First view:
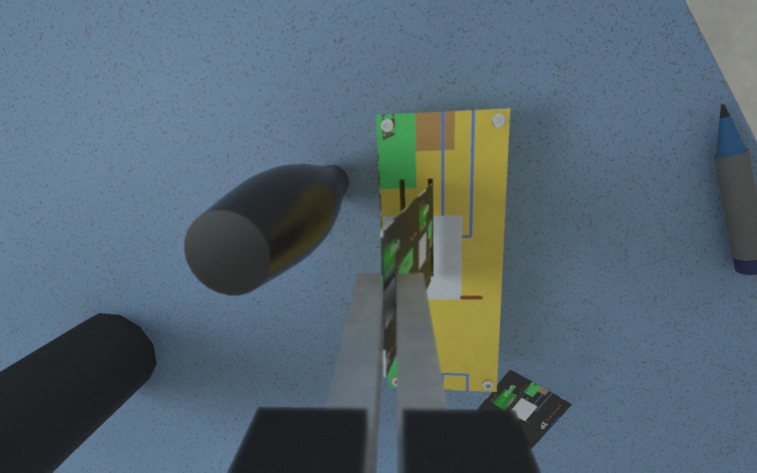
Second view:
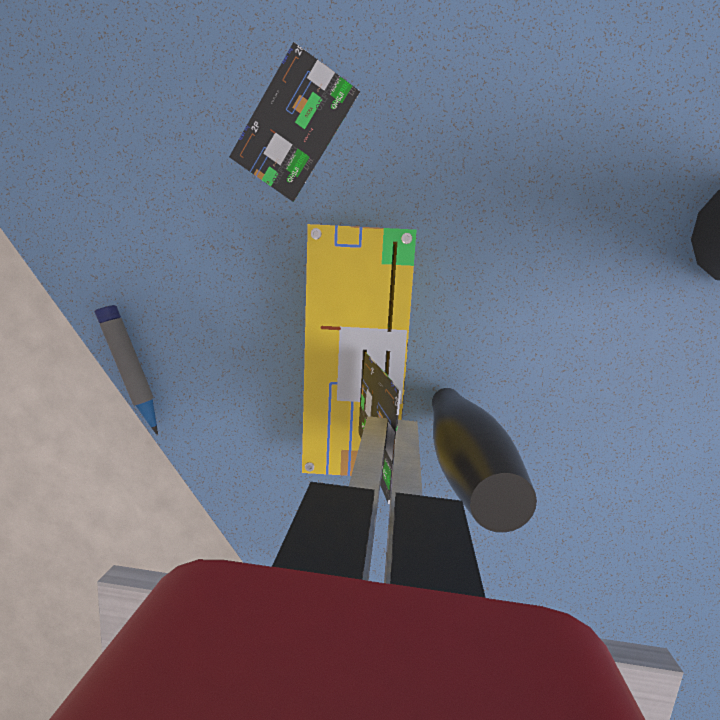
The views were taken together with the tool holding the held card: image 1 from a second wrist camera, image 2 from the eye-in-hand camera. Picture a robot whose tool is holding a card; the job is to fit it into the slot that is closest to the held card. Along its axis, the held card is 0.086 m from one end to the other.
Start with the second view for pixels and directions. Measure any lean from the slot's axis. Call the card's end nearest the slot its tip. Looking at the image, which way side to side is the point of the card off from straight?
Left
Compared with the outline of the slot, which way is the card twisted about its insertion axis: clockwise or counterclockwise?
It's twisted clockwise.
